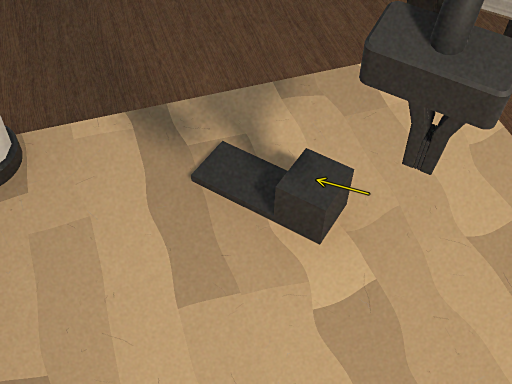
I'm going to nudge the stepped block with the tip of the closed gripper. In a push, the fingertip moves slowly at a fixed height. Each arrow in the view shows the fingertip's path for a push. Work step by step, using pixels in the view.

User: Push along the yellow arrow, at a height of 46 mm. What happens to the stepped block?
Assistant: Center of mass: (295, 191)
Path: (368, 193) to (317, 180)
The line of the push goes through the center of mass.
That leaves almost no lever to turn it.
Answer: It slides along with almost no turn.
